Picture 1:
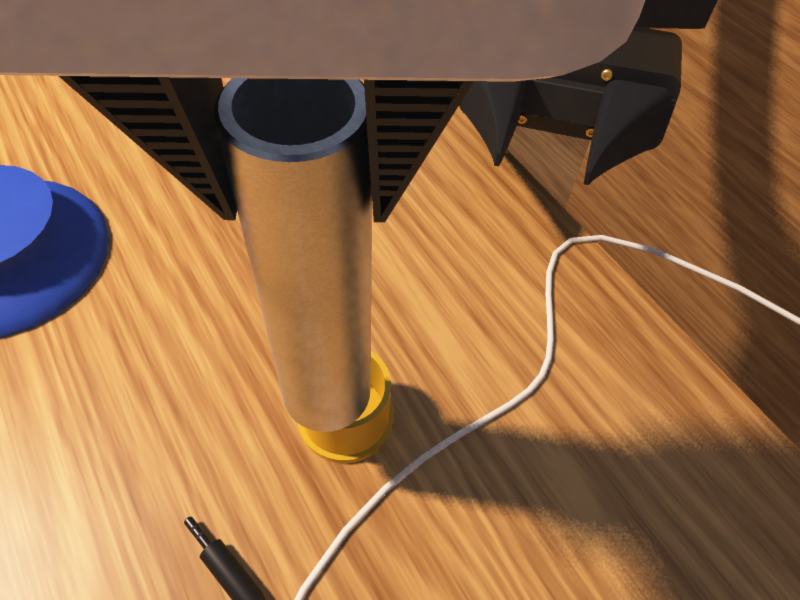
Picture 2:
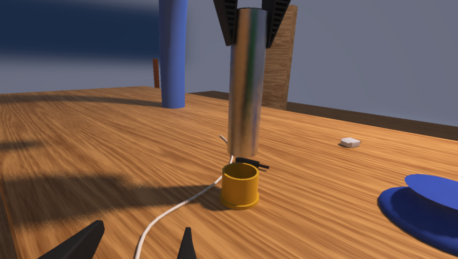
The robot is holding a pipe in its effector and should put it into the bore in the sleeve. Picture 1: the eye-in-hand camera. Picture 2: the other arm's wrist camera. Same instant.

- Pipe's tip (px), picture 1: (326, 390)
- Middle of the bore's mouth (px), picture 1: (343, 384)
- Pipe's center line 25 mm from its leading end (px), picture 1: (322, 354)
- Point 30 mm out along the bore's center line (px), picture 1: (341, 342)
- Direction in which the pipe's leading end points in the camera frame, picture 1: [-0.04, 0.57, 0.82]
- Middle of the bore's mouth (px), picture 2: (240, 170)
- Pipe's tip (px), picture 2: (242, 151)
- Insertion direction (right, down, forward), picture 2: [-0.03, 0.96, 0.29]
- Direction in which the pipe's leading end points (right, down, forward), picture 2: [-0.03, 0.96, 0.29]
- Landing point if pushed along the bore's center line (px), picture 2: (241, 165)
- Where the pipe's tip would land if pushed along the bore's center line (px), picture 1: (328, 409)
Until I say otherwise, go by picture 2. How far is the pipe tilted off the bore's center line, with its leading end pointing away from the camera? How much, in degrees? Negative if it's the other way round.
0
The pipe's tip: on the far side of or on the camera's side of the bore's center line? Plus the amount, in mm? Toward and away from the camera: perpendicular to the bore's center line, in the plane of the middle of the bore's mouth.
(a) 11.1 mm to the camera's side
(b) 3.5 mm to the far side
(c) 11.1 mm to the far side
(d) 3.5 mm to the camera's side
c
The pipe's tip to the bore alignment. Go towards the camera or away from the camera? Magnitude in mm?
Towards, 11.1 mm
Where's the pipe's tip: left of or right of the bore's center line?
Right
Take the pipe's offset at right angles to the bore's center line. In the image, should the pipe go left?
Yes
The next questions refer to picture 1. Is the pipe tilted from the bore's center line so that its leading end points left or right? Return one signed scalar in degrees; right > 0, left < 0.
0
